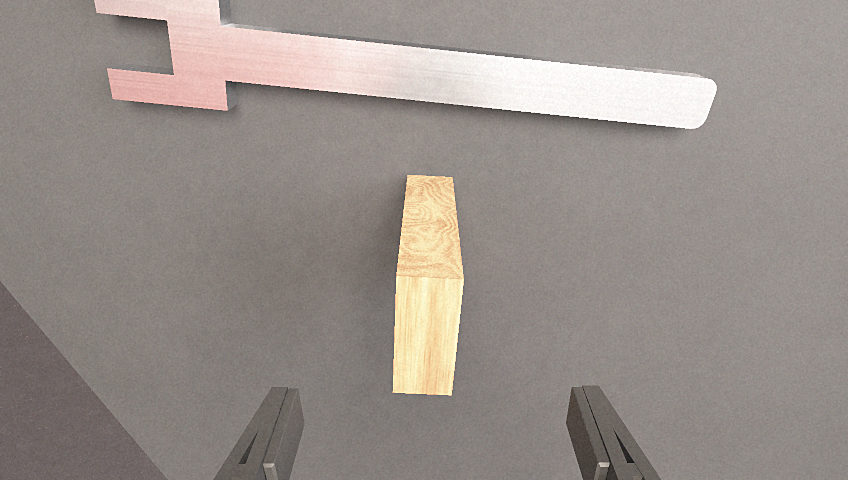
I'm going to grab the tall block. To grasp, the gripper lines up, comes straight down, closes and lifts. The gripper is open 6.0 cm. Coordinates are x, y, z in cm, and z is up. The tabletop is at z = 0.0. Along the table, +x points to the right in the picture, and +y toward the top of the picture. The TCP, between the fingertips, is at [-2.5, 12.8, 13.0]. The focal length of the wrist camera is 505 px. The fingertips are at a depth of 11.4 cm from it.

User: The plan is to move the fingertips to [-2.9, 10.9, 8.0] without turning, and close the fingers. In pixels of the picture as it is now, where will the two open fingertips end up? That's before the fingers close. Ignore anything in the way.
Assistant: [328, 333] and [509, 331]

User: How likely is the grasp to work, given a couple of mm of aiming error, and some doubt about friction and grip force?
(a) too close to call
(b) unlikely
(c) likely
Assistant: c
